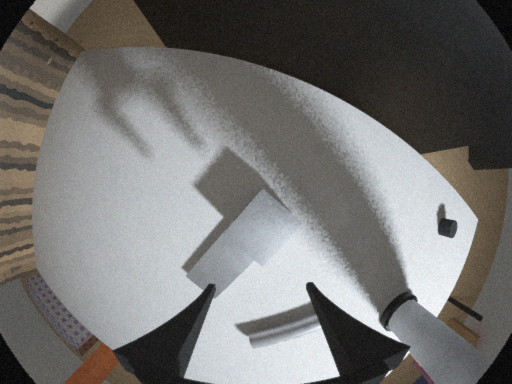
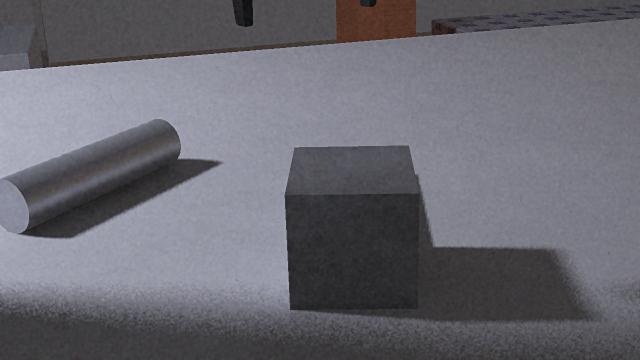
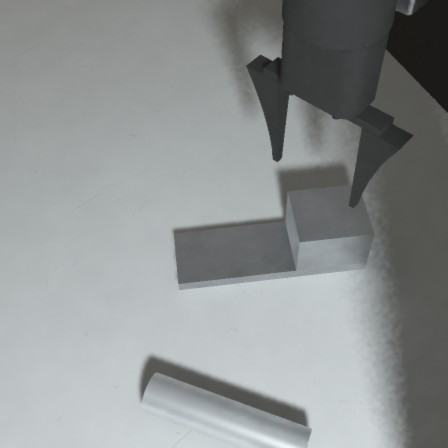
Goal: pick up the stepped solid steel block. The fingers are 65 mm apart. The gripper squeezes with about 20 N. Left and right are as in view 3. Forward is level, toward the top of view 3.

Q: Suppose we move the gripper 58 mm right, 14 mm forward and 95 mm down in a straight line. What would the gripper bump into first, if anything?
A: The stepped solid steel block
